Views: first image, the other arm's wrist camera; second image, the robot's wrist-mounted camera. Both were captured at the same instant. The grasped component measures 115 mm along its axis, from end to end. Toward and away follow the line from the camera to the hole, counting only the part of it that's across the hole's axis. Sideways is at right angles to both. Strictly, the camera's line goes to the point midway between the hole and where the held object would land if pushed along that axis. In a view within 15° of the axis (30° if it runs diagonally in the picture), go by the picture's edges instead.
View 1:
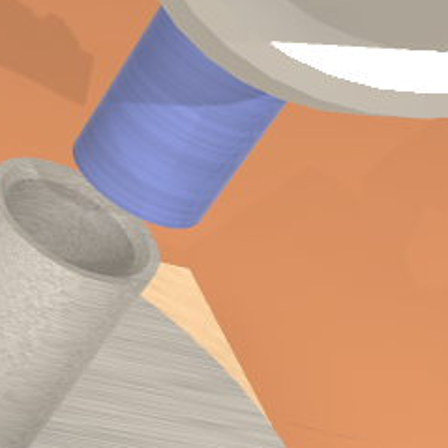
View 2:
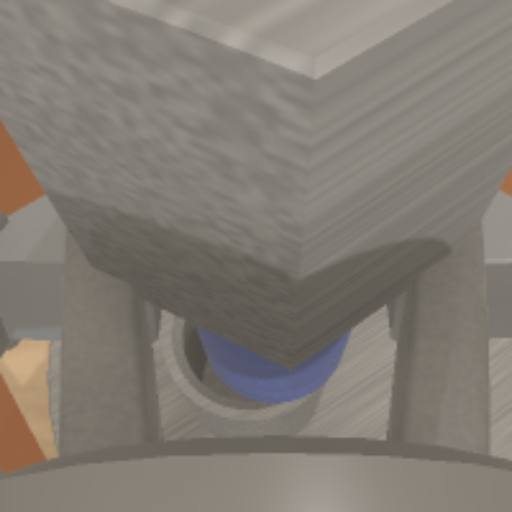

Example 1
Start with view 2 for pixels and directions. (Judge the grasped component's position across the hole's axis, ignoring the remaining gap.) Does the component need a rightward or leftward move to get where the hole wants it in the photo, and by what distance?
Leftward, 5.2 mm
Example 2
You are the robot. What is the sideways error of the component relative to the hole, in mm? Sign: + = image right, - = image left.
+5.2 mm
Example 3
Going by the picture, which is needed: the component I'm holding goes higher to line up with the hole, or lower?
higher
